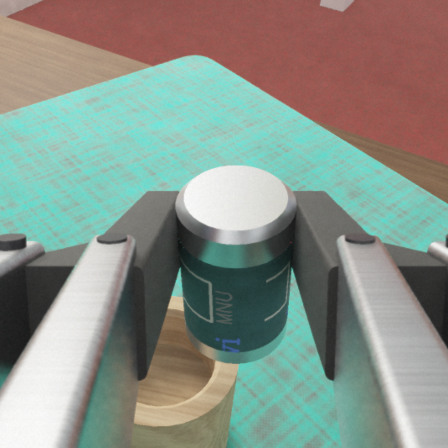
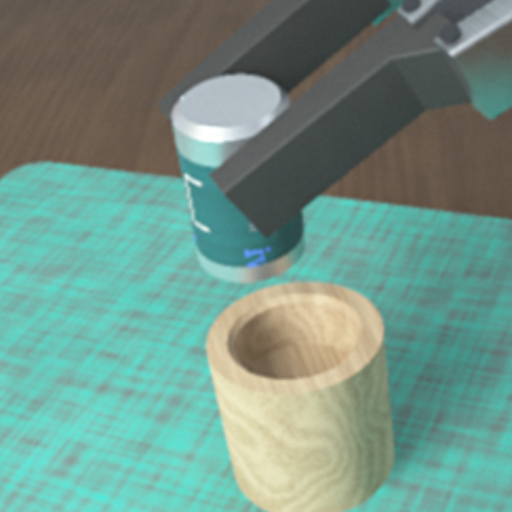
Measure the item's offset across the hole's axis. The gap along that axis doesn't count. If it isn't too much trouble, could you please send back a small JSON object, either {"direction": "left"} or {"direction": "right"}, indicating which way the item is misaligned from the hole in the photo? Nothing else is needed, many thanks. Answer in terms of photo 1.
{"direction": "right"}

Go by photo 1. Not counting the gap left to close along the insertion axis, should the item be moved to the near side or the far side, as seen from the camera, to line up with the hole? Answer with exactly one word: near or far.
near

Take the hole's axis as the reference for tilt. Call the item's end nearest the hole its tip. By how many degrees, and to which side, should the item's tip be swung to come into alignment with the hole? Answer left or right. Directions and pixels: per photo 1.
5 degrees, left

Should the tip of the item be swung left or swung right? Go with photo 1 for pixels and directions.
It should be swung left.

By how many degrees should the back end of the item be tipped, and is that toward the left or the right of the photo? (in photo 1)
5°, toward the right.
